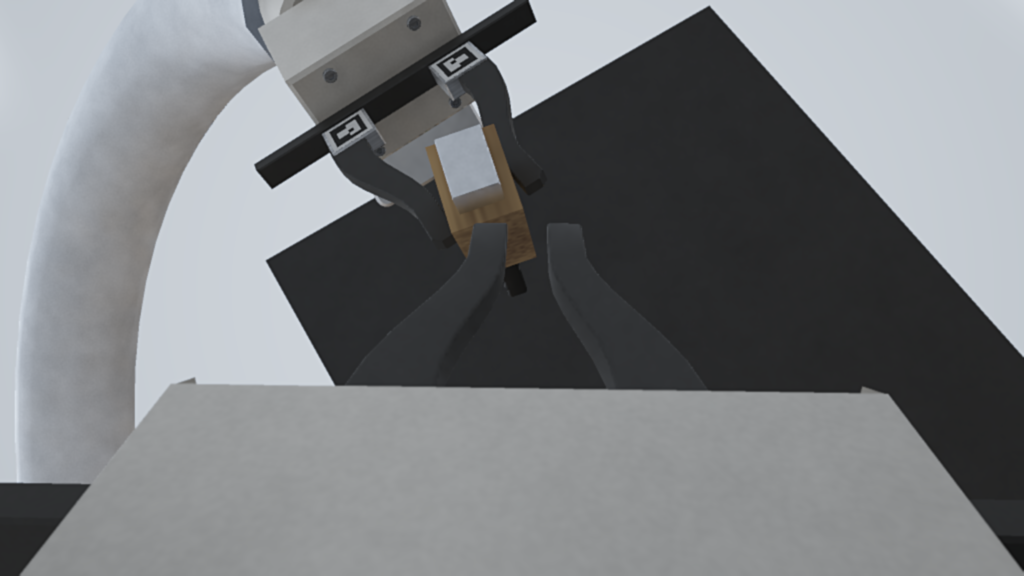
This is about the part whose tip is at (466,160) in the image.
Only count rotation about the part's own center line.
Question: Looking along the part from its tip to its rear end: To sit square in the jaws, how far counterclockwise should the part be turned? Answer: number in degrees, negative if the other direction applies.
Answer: 15.0

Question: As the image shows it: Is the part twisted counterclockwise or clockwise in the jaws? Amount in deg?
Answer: 15.0 degrees clockwise

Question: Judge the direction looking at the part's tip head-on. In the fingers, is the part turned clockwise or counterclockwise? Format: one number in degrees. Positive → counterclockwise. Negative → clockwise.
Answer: -15.0

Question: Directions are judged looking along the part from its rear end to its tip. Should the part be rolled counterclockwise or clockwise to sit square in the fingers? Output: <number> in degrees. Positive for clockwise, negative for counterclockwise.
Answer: 15.0
